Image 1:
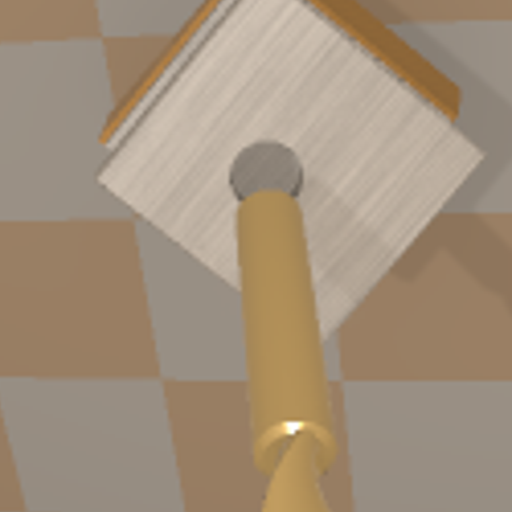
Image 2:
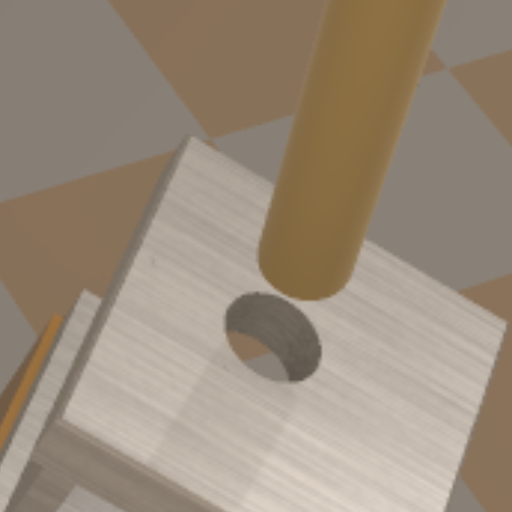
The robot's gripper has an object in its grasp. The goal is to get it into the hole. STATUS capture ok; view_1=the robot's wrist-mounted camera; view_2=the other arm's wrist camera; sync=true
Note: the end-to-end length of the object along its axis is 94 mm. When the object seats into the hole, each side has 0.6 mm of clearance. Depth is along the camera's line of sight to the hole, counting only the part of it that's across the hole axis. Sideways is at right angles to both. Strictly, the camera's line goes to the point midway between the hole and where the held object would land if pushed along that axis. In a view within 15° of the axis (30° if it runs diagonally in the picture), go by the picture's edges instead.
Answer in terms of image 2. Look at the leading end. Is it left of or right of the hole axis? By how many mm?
1.7 mm left

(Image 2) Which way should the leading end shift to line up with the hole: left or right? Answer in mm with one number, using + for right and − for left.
1.7

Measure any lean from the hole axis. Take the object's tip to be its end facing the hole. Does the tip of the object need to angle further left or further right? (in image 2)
Further left

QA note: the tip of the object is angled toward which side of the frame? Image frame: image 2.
Right

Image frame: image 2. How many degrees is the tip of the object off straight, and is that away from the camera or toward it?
16°, away from the camera

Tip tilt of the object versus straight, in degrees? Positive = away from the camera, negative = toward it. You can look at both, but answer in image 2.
+16°

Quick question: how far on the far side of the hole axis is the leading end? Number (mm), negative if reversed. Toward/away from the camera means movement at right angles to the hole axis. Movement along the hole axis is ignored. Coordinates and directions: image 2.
-1.7
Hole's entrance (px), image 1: (266, 177)
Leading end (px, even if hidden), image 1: (268, 215)
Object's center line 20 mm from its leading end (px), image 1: (280, 317)
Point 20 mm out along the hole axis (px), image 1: (275, 213)
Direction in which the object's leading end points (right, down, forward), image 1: [-0.02, -0.54, 0.84]
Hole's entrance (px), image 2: (273, 337)
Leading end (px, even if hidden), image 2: (304, 263)
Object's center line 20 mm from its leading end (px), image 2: (349, 116)
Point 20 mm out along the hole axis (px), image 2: (388, 190)
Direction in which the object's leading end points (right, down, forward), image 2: [-0.08, 0.35, 0.93]
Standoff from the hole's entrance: 10.3 mm
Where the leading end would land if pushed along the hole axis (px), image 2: (247, 336)
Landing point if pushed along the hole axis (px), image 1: (264, 196)

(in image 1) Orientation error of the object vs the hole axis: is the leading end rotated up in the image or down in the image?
Up

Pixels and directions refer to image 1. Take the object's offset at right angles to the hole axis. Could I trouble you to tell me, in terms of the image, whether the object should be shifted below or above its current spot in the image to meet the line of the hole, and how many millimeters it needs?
Above, 2.4 mm

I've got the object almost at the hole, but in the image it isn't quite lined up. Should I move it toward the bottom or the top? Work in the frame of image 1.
top
